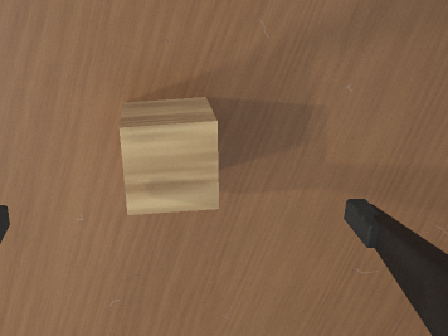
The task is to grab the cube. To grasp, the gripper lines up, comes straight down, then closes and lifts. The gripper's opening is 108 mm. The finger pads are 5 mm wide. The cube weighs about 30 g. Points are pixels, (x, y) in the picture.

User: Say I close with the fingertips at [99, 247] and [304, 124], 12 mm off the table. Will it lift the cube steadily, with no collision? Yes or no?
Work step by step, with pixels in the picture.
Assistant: Way in: clear.
The fingers overlap it by 24 mm from their tips.
They meet a corner or a slope.
That's too steep for friction to hold.
Answer: No
